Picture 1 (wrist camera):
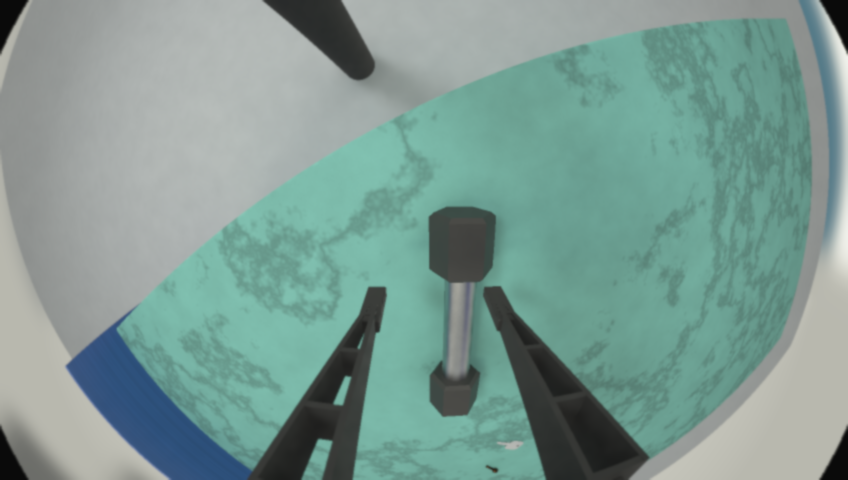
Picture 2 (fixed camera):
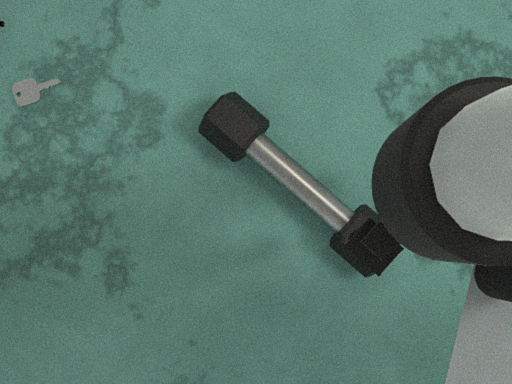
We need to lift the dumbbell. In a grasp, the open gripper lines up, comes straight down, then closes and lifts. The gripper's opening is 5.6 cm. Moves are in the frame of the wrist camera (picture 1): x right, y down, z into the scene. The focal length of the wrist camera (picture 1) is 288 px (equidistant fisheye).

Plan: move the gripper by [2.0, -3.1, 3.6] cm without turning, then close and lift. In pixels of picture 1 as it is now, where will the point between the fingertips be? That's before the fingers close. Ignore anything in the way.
[461, 239]

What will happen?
It swings in the fingers, since they grip too far from its center of mass.
